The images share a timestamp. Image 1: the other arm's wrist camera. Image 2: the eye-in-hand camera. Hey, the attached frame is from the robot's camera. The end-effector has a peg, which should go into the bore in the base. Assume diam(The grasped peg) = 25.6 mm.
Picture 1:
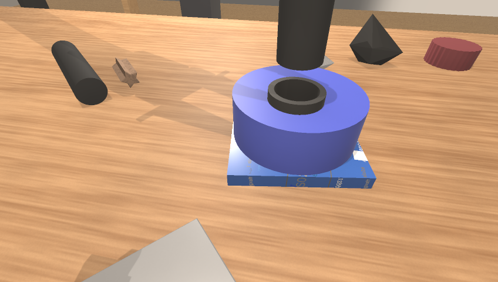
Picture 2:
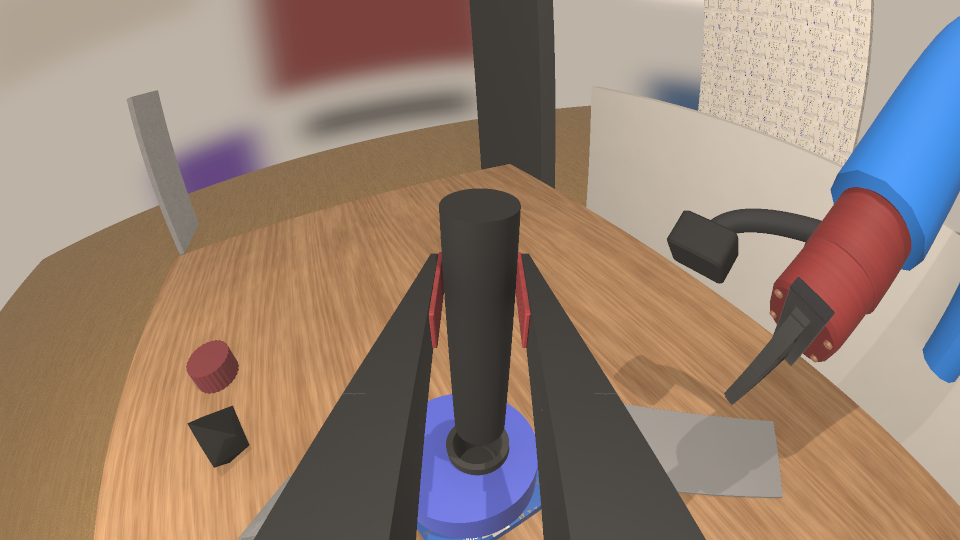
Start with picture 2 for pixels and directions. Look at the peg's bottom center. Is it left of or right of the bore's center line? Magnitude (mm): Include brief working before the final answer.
Bottom at [479, 424], bore at [477, 442]
Gap along the axis ≈ 19.5 mm
Pushed straight in, it lands at [482, 442]
Its miss has a component of 4.7 px right
Scale that way ≈ 1.81 px/mm
Offset = 4.7 / 1.81 = 2.6 mm
Answer: right, 2.6 mm
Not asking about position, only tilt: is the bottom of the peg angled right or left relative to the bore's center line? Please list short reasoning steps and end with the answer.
Bottom at [479, 424]
50 mm back along its center line: [479, 360]
If it were straight, that would be at [472, 360]
The difference has a component of 7.6 px right
At about 2.37 px/mm, that's 7.6 / 2.37 = 3.2 mm
Its tail end leans asin(3.2 / 50) = 4° that way, so its bottom points left
Answer: left
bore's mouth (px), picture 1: [296, 89]
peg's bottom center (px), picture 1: [299, 59]
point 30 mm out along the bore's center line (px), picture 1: [304, 38]
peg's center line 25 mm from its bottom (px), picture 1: [305, 10]
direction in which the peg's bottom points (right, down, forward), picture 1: [0.03, 0.73, 0.68]
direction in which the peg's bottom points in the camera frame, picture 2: [0.00, 0.83, 0.55]
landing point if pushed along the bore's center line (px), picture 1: [295, 91]
